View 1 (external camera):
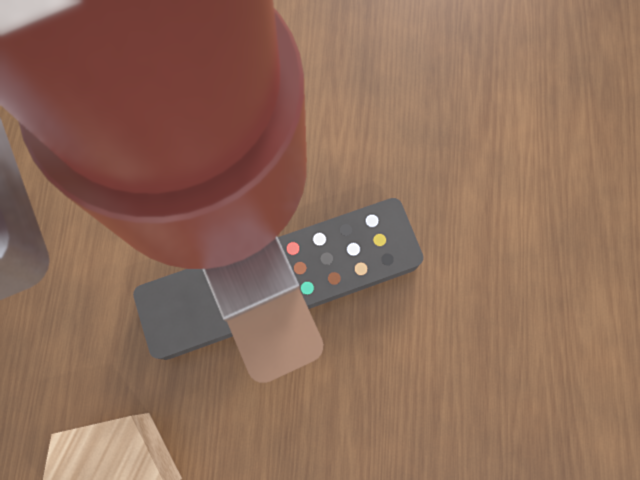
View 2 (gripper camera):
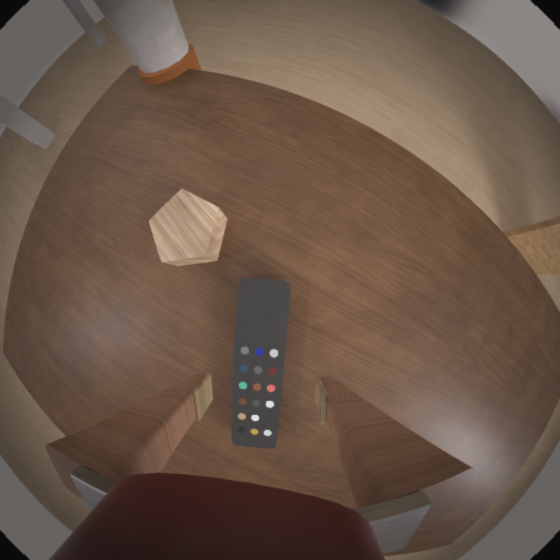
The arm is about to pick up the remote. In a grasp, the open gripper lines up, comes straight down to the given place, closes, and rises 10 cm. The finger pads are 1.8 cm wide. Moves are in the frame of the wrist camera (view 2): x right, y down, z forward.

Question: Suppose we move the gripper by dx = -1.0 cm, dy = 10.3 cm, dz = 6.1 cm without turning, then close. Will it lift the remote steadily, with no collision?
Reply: No
